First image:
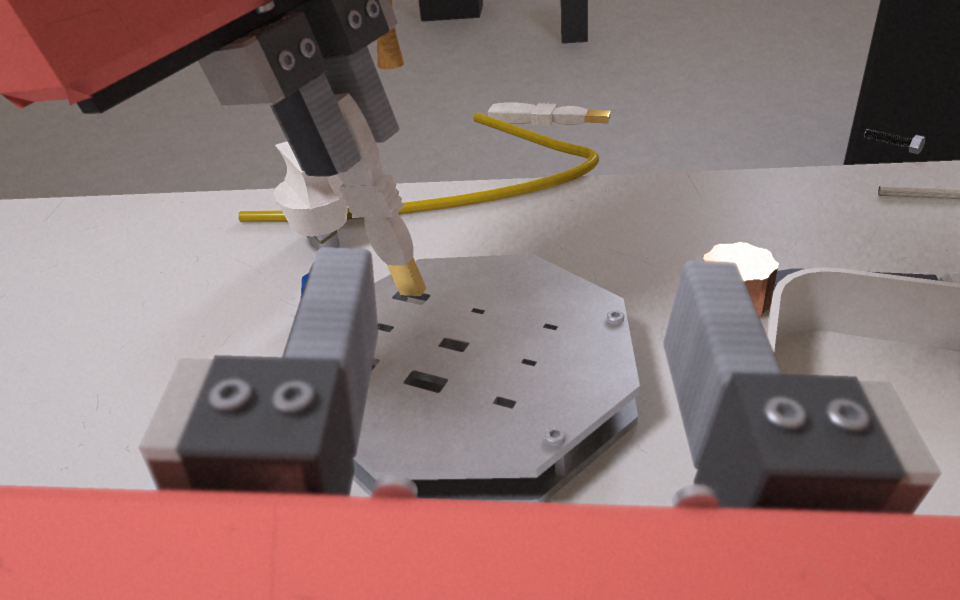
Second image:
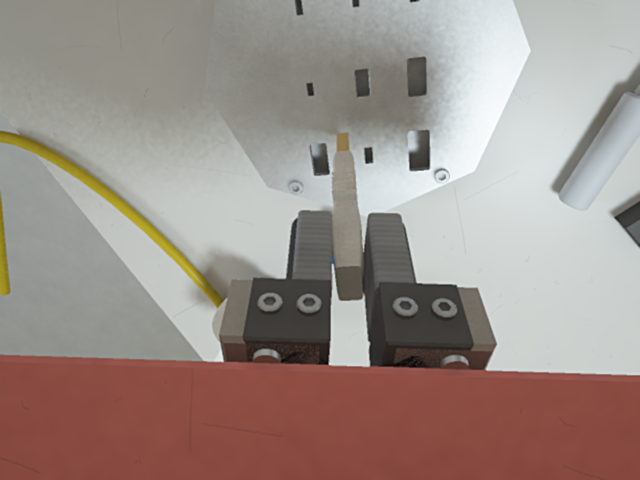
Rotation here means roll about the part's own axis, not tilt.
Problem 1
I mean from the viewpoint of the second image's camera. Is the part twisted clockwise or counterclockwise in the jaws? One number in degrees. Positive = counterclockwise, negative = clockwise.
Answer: 7.9

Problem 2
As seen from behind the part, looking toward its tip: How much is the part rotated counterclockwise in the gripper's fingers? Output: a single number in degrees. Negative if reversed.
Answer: 7.9
